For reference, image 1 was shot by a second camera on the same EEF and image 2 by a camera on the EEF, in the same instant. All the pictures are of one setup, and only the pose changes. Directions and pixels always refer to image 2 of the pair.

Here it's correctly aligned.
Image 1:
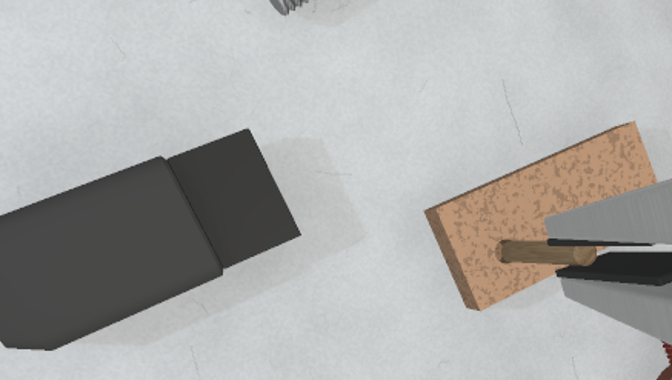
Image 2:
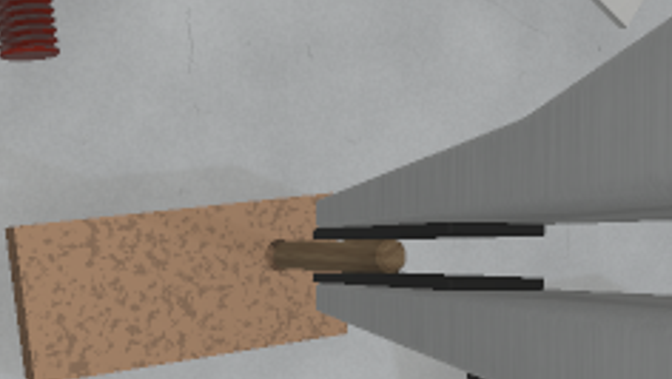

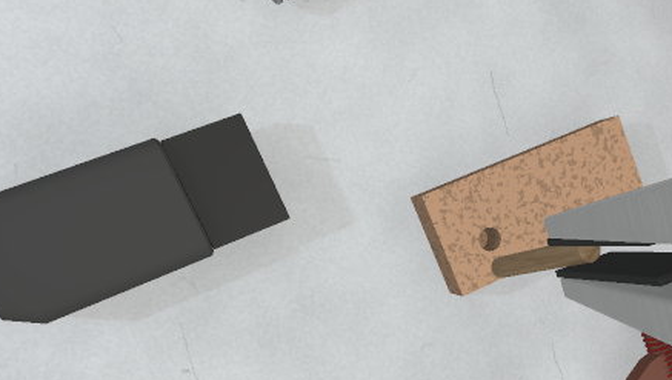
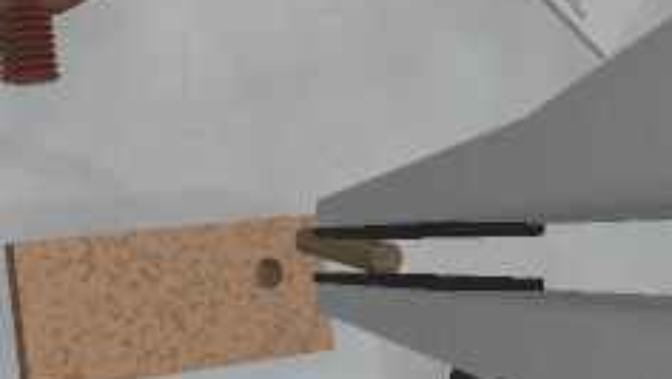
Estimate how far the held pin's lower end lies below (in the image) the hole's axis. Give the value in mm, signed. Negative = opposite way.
-5

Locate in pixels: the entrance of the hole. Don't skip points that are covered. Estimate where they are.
(269, 273)

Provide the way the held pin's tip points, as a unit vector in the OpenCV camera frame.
[-0.30, -0.11, 0.95]

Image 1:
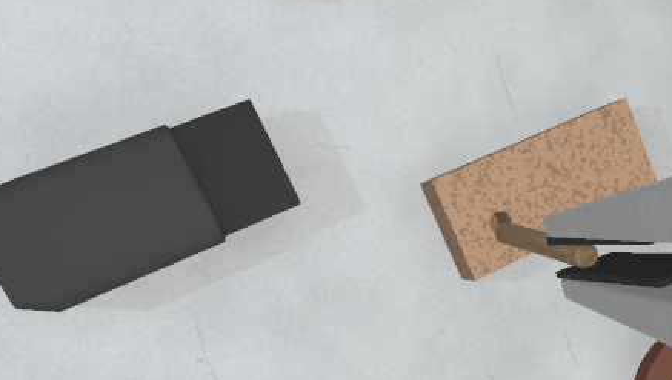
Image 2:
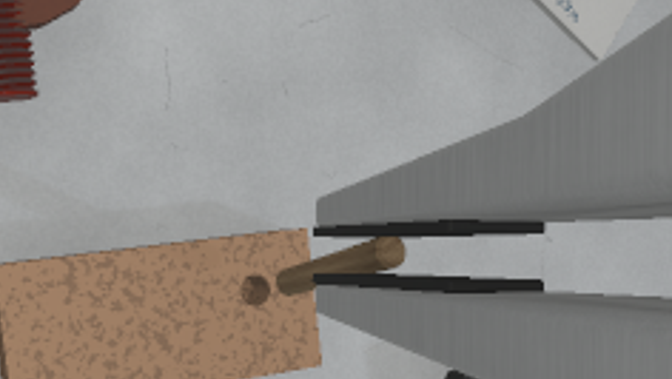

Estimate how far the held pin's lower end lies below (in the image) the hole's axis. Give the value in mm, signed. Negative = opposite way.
-2

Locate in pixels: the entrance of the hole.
(255, 290)

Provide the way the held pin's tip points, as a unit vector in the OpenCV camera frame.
[-0.40, 0.10, 0.91]
